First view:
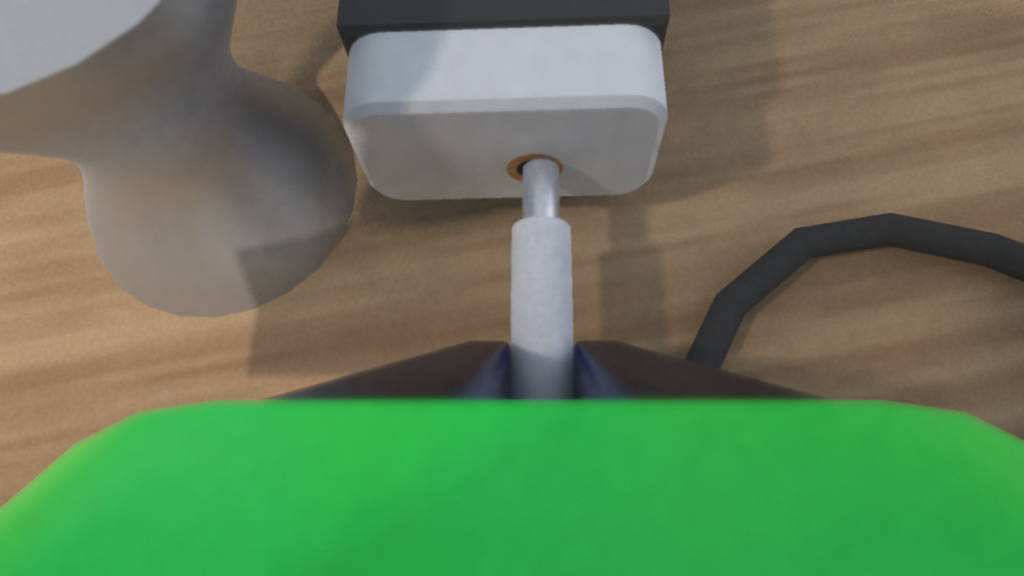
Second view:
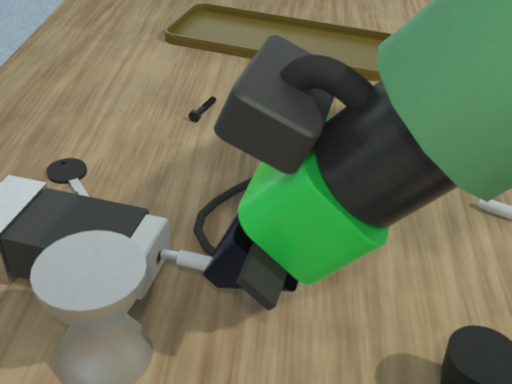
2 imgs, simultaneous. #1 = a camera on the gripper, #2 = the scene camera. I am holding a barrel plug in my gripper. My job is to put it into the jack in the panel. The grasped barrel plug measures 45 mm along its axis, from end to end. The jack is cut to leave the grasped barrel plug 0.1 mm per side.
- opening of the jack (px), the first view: (534, 168)
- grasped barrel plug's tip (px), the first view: (540, 164)
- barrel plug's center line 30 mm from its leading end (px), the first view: (541, 354)
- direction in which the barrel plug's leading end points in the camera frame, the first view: [0.01, -0.93, 0.36]
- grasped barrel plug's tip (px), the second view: (161, 252)
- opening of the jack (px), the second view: (159, 257)
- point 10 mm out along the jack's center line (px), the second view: (175, 261)
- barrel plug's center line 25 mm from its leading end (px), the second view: (202, 262)
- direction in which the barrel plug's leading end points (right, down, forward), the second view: [-0.96, -0.20, 0.19]
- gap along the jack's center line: 1.0 mm
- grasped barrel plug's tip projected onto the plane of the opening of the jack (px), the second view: (159, 252)
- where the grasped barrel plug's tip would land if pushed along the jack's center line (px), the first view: (540, 158)
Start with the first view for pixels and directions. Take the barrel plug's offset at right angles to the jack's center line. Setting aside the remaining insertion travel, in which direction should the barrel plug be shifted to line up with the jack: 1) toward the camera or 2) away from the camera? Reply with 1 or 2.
2
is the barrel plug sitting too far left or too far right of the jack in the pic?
too far right
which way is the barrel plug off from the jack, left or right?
right
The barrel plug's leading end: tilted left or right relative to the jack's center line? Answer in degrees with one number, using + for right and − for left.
1
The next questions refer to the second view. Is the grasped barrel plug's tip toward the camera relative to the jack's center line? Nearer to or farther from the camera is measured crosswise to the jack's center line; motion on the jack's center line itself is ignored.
yes
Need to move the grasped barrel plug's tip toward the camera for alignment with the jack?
no
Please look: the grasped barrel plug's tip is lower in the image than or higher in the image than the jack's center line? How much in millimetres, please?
higher, 2.8 mm
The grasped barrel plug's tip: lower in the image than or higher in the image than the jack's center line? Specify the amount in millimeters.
higher, 2.8 mm
